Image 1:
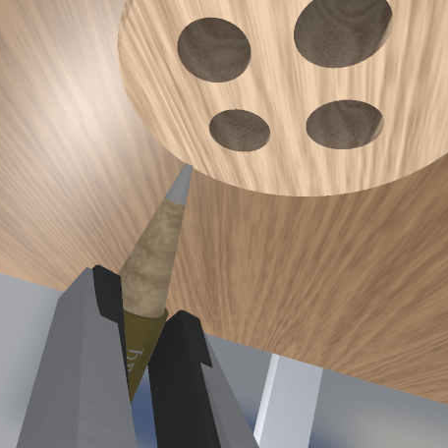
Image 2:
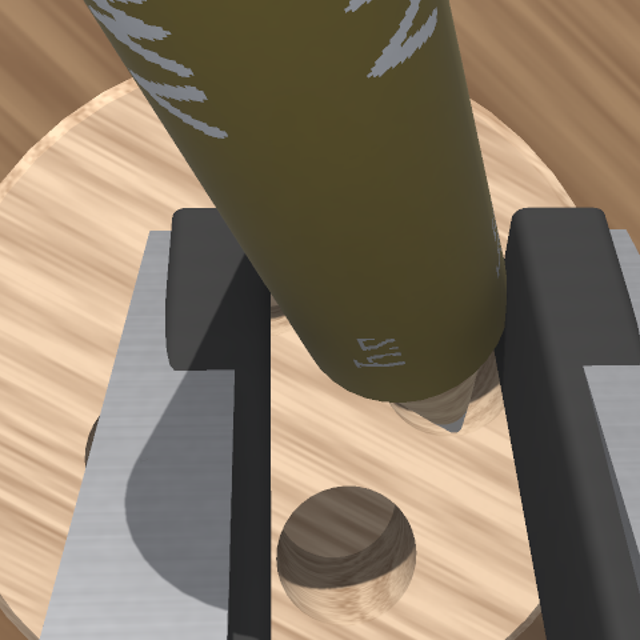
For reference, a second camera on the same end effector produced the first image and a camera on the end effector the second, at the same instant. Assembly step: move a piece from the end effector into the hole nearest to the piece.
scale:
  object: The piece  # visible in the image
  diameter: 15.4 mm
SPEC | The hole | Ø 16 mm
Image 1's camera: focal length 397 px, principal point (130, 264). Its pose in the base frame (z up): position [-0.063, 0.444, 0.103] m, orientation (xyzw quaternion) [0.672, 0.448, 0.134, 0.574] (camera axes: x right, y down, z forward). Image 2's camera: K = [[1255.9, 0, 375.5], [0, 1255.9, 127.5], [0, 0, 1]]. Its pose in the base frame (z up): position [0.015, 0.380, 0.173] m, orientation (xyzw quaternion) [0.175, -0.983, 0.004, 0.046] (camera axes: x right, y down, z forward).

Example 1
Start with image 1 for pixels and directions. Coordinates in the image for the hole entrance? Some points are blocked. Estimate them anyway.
(213, 52)
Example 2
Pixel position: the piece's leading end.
(189, 164)
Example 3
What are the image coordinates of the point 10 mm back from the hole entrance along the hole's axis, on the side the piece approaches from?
(200, 88)
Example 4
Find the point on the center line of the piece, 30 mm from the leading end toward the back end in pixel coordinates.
(137, 297)
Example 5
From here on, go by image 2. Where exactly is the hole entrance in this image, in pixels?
(449, 367)
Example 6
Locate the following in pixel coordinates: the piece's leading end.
(454, 424)
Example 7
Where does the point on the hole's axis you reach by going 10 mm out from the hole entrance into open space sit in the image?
(463, 385)
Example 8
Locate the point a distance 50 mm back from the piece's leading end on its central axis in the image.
(352, 176)
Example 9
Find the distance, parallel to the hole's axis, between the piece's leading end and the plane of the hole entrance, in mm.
26.8 mm
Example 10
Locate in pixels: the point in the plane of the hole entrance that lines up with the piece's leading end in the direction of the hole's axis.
(418, 367)
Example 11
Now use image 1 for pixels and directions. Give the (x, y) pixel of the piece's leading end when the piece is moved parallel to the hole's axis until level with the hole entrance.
(224, 63)
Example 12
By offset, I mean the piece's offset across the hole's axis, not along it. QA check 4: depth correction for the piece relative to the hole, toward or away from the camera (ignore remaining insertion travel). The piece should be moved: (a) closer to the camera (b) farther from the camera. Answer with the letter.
a
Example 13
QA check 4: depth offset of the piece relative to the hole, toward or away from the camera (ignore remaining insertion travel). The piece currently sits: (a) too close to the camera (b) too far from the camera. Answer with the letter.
b
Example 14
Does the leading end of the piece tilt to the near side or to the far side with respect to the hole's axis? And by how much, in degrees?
near side, 34°
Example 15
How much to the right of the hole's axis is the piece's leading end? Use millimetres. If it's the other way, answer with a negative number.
3.2
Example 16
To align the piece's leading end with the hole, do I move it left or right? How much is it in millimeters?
left, 3.2 mm
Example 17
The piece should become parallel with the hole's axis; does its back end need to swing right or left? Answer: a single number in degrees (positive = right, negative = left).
1
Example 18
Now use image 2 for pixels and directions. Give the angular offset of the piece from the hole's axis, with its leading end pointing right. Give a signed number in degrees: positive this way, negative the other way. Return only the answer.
14
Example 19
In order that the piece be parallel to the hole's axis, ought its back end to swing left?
no
